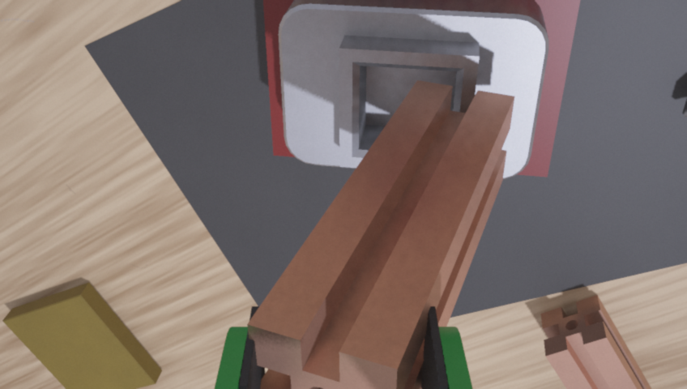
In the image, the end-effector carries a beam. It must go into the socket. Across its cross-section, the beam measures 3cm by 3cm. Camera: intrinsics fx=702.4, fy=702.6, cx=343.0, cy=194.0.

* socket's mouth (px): x=405, y=115
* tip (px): x=460, y=131
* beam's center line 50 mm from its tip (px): x=413, y=222
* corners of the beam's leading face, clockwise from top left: x=417, y=80, x=514, y=96, x=502, y=180, x=412, y=161
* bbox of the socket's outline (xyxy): [357, 68, 456, 159]
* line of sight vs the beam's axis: 32°
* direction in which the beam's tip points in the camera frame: [0.37, -0.54, 0.75]
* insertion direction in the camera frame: [0.16, -0.55, 0.82]
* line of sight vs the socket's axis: 27°
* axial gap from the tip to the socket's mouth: 4.2 mm
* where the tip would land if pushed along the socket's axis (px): x=461, y=124
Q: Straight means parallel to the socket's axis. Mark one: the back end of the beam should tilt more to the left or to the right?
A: right
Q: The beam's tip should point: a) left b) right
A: a
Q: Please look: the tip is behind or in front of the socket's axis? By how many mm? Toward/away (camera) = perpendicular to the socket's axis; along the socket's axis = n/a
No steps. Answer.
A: behind, 1.5 mm
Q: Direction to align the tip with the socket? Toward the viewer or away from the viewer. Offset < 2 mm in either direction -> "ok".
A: ok
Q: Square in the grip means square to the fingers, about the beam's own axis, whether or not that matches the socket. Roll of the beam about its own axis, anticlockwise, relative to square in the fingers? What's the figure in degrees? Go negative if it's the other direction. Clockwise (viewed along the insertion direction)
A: 1
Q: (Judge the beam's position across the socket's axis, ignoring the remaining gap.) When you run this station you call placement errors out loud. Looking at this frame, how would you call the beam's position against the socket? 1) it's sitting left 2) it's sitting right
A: 2
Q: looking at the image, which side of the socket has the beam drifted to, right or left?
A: right
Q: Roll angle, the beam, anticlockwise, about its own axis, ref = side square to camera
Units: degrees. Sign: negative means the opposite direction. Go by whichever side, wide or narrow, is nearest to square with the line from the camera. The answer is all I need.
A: 19
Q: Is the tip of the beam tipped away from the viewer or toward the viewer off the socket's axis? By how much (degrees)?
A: toward, 2°
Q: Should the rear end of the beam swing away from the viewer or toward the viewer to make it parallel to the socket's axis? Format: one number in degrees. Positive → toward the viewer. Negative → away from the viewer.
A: 2
